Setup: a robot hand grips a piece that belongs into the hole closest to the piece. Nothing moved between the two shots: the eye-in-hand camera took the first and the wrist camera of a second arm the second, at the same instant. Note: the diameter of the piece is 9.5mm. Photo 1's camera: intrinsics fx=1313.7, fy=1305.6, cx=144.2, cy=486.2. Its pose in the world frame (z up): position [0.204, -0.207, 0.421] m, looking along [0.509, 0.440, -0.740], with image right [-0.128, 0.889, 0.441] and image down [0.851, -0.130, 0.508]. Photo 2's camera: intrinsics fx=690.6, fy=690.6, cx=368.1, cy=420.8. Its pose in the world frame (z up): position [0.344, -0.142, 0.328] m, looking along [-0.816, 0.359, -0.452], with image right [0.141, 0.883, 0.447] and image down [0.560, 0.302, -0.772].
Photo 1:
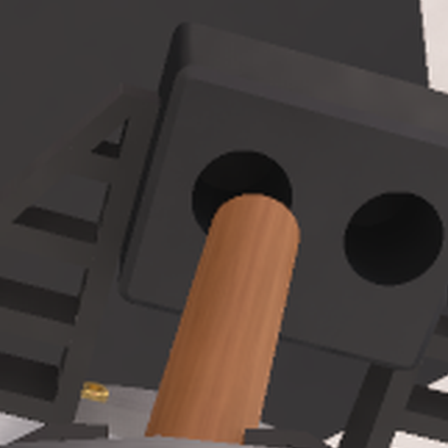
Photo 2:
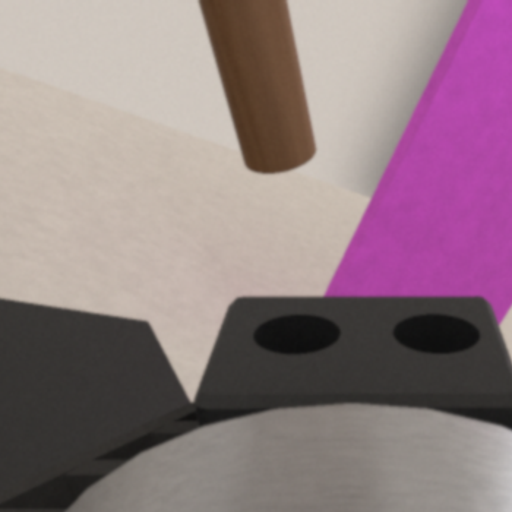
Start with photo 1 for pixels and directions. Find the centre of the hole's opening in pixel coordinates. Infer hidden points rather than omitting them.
(241, 199)
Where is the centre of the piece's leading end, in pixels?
(254, 234)
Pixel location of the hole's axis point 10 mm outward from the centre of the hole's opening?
(246, 227)
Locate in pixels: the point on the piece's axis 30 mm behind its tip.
(209, 404)
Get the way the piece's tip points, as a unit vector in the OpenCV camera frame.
[0.20, -0.66, 0.73]
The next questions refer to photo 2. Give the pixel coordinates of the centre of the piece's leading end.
(280, 154)
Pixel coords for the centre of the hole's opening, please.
(297, 333)
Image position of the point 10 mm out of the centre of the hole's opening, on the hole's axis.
(292, 266)
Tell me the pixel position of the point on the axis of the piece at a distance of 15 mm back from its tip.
(249, 28)
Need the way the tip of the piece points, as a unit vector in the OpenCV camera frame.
[0.13, 0.66, 0.74]
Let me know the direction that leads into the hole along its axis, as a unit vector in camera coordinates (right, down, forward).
[0.00, 0.82, 0.57]
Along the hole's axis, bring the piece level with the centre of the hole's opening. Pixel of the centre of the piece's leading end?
(291, 321)
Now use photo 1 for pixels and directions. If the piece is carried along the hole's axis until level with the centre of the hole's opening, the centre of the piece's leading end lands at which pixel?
(242, 167)
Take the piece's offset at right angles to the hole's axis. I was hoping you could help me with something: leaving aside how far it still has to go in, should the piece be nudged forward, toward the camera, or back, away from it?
back
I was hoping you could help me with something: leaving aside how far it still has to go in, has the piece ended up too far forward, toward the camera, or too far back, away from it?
forward
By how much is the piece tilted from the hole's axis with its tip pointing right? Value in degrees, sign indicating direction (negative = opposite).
13
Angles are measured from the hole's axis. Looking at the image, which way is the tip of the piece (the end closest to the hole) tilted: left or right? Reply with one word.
right
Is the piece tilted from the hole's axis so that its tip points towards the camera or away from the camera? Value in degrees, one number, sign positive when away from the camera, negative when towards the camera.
-9
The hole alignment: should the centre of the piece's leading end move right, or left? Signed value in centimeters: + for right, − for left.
-0.08
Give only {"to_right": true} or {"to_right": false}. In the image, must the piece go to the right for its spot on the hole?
{"to_right": false}
